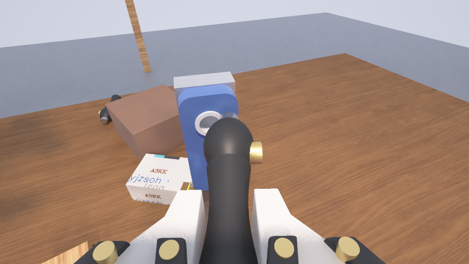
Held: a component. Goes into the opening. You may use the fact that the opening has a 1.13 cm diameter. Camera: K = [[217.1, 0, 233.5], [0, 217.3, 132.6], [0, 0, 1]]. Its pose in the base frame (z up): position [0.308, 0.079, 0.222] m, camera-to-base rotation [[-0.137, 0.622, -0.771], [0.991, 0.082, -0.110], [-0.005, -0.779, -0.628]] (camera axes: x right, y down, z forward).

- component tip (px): (228, 119)
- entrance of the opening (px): (209, 124)
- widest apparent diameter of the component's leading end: 18 px
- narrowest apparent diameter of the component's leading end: 15 px
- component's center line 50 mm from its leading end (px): (228, 200)
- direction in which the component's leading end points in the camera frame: [-0.02, -0.64, 0.77]
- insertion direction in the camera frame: [-0.23, -0.61, 0.76]
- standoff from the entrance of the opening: 0.18 cm
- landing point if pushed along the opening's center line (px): (228, 117)
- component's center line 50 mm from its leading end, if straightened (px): (257, 196)
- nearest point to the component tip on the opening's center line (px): (210, 126)
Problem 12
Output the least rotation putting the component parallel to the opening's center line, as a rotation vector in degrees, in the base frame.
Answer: [0, -1, 12]
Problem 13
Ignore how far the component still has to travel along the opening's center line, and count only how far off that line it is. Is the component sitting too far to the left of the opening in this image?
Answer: No
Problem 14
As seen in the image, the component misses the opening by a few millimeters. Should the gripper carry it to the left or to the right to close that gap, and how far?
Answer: To the left, 10.7 mm
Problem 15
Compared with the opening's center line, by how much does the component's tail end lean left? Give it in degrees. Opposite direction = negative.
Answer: 12
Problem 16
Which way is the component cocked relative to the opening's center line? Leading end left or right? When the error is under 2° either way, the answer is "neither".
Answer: right
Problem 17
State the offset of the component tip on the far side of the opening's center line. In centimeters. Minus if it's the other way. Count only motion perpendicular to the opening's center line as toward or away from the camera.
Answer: -0.11
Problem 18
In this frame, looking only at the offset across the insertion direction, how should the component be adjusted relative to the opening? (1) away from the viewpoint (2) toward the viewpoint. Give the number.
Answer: 1
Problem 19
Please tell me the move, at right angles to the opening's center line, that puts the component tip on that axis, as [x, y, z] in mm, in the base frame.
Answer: [3.7, -9.6, -3.1]
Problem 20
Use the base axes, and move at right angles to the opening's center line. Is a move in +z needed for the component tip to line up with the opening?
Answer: no
